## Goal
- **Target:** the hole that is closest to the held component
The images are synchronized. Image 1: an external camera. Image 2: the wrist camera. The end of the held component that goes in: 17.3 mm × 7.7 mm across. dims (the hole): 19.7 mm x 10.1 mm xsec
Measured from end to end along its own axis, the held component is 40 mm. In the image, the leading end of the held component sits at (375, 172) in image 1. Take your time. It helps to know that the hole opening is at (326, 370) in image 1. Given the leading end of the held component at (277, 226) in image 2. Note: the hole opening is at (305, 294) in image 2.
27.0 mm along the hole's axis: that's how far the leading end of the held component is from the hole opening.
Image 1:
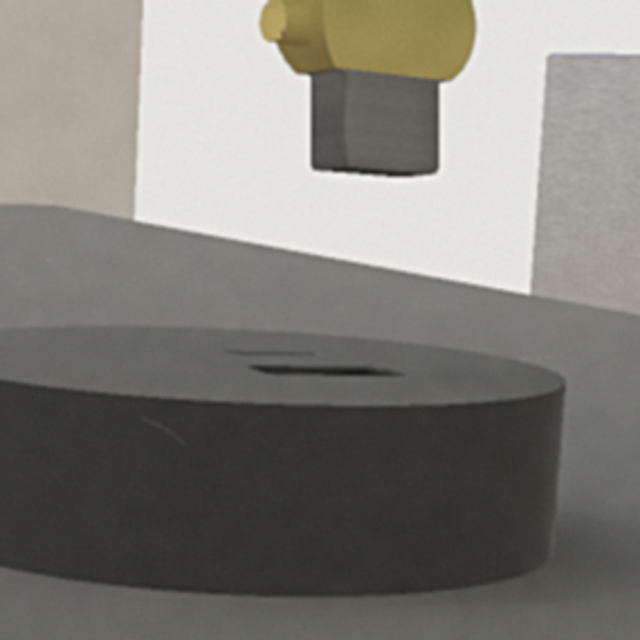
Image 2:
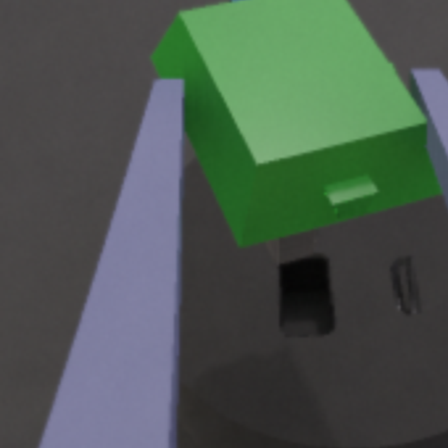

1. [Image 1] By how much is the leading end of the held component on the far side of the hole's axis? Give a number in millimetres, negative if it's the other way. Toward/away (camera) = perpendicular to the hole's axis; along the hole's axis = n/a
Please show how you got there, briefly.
Image 1: leading end at (375, 172), hole at (326, 370)
Image 2: leading end at (277, 226), hole at (305, 294)
Let g be the gap along the axis, d the offset away from image 1's camera, and s the offset to the right in image 1
s ≈ 5.1 mm
In image 1 it looks 26.6 mm out along the axis: 0.99 g + 0.11 d = 26.6
In image 2 it looks -4.4 mm across the axis (right is positive): 0.93 d - 0.36 s = -4.4
Solving: g = 27.2 mm, d = -2.8 mm
Final answer: -2.8
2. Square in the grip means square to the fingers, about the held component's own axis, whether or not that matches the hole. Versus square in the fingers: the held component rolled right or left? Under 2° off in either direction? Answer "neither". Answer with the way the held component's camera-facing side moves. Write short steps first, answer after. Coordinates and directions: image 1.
Across its leading end, its midline runs from (328, 168) to (420, 176)
Square in the fingers, that would run from (317, 170) to (431, 174)
So it's rolled about 19° right
Final answer: Right
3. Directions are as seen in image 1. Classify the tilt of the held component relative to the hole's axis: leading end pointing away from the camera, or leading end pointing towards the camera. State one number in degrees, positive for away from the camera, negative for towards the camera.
-8
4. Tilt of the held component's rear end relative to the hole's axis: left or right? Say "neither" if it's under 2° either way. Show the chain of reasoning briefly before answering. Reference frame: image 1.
Leading end at (375, 172)
20 mm back along its center line: (375, 20)
If it were straight, that would be at (384, 18)
The difference has a component of 8.5 px left
At about 7.56 px/mm, that's 8.5 / 7.56 = 1.1 mm
Its rear end leans asin(1.1 / 20) = 3° that way, so its leading end points right
Final answer: Left
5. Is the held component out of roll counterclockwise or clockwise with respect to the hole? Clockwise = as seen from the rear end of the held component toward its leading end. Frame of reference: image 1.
Counterclockwise
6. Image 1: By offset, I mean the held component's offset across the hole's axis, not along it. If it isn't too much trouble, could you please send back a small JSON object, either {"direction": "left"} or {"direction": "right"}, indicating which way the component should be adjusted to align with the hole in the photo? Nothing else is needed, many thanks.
{"direction": "left"}
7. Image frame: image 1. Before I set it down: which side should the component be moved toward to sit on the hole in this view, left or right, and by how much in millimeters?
Left, 5.1 millimeters
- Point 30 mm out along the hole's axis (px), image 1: (338, 147)
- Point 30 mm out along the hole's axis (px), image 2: (299, 199)
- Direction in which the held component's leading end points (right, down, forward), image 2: [0.00, 0.76, 0.65]
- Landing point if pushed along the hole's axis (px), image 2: (284, 310)
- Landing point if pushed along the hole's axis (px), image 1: (363, 375)
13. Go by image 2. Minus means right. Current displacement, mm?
4.5 mm
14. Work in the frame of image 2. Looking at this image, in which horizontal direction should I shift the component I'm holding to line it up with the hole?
To the right.
